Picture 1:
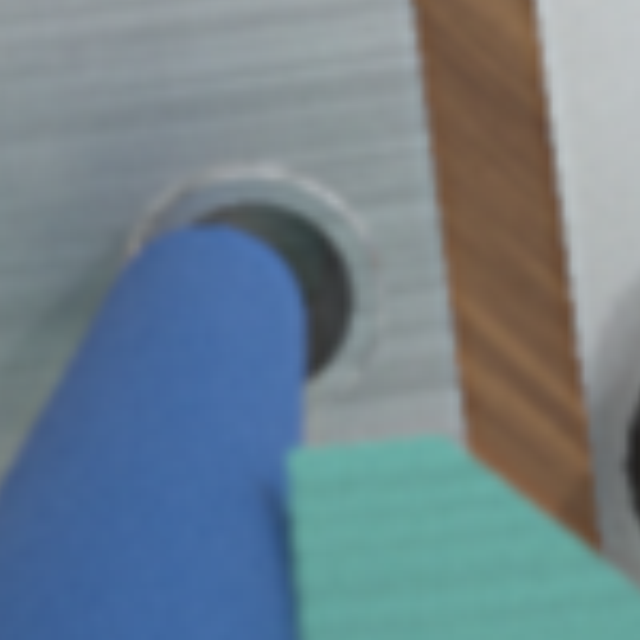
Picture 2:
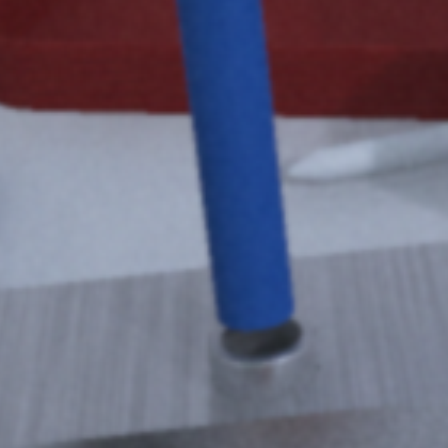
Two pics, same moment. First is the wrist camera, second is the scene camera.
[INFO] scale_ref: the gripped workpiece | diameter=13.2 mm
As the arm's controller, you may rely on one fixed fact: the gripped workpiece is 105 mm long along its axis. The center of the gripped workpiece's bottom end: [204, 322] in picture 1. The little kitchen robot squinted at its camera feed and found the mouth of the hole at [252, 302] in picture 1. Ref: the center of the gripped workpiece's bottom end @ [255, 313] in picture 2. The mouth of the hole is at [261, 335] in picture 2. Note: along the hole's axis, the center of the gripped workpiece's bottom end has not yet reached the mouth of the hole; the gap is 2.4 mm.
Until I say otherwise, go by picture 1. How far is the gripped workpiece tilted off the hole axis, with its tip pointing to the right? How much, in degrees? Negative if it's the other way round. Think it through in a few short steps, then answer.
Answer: Tip at [204, 322]
50 mm back along its center line: [157, 501]
If it were straight, that would be at [246, 492]
The difference has a component of 89.4 px to the left
At about 22.28 px/mm, that's 89.4 / 22.28 = 4.0 mm
Its back end leans asin(4.0 / 50) = 5° that way, so its tip points to the right
Answer: +5

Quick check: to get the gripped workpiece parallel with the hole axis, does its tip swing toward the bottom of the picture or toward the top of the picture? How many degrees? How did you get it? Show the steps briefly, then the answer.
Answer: Tip at [204, 322]
50 mm back along its center line: [157, 501]
If it were straight, that would be at [246, 492]
The difference has a component of 9.4 px toward the bottom of the picture
At about 21.22 px/mm, that's 9.4 / 21.22 = 0.4 mm
Its back end leans asin(0.4 / 50) = 0° that way
Answer: 0°

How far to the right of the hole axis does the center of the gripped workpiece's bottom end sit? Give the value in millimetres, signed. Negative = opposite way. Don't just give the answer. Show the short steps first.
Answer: Tip at [204, 322], hole at [252, 302]
Gap along the axis ≈ 2.4 mm
Pushed straight in, it lands at [203, 316]
Its miss has a component of 49.6 px to the left
Scale that way ≈ 14.72 px/mm
Offset = 49.6 / 14.72 = 3.4 mm
Answer: -3.4
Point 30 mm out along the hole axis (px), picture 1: [285, 381]
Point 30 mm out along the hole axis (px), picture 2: [241, 173]
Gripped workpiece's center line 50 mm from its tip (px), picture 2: [221, 27]
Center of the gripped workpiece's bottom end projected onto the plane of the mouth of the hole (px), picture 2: [257, 325]
